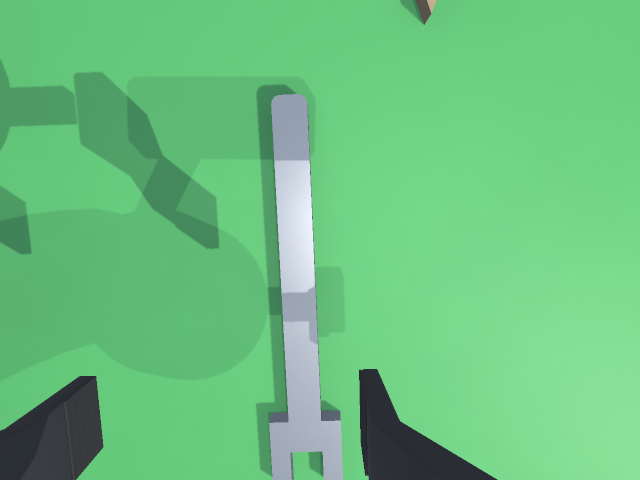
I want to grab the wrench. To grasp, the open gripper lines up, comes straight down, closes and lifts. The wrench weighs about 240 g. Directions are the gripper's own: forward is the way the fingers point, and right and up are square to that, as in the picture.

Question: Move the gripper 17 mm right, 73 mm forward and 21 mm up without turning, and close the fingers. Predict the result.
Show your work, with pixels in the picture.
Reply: Open fingertips: (211, 286) and (382, 281)
Their height above the table: 5 mm
Way in: clear.
The fingers overlap it by 4 mm from their tips.
Width at the pads: 15 mm
Once gripped, the pads press on it head-on.
Weight: about 240 g
Center of mass: (300, 319), 17 mm horizontally from the middle of where it's gripped
The pads can hold that.
Answer: It's held firmly, and lifts cleanly.

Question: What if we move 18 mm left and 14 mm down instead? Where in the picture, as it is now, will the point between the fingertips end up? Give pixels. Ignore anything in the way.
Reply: (173, 453)

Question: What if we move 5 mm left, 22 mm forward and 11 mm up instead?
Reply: (228, 348)

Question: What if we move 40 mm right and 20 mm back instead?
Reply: (365, 446)

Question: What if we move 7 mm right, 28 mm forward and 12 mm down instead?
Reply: (266, 400)

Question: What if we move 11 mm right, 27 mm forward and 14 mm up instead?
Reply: (273, 333)

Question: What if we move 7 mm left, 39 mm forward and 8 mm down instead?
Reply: (233, 377)

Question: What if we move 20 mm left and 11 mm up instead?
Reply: (160, 375)
